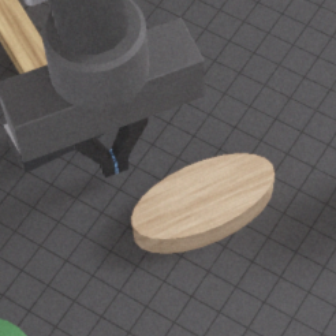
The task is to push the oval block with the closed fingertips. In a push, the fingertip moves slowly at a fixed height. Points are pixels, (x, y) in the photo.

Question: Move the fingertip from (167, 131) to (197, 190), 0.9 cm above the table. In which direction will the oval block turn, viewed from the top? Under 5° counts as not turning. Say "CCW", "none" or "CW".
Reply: none
